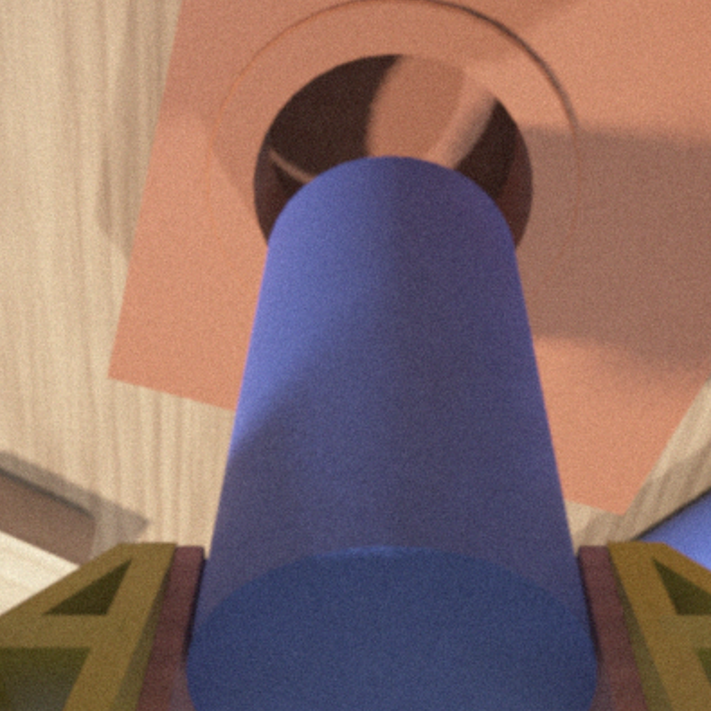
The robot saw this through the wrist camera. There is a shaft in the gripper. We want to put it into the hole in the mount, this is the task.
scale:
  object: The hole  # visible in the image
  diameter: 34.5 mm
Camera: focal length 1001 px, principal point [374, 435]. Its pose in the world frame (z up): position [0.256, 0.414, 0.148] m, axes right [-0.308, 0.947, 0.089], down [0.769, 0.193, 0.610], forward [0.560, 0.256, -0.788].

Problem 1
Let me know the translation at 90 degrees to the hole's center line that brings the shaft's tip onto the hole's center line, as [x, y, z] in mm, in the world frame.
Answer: [-4.7, -1.3, -0.1]
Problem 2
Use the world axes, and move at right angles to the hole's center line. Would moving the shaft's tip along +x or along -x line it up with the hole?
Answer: -x
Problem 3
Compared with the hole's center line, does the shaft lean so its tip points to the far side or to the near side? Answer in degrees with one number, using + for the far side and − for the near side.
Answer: -3
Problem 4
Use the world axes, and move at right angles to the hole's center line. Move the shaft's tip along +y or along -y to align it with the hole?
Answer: -y
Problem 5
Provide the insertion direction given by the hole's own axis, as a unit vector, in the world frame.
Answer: [0.00, 0.11, -0.99]
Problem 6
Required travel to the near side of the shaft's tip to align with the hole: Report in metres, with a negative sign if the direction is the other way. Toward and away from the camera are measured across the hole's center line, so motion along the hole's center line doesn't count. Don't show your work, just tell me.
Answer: +0.005
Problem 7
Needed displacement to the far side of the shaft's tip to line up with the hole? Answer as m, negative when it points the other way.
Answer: -0.005
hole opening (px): [392, 198]
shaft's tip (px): [390, 274]
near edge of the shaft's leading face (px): [390, 155]
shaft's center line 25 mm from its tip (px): [390, 403]
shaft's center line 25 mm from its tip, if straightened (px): [391, 391]
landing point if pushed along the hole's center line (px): [390, 235]
